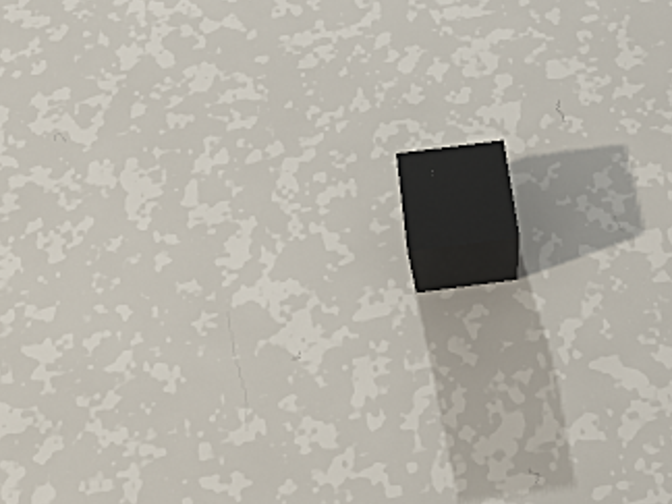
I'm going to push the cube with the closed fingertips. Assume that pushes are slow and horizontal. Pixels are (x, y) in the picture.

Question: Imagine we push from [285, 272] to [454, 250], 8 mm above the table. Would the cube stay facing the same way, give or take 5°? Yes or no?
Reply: No
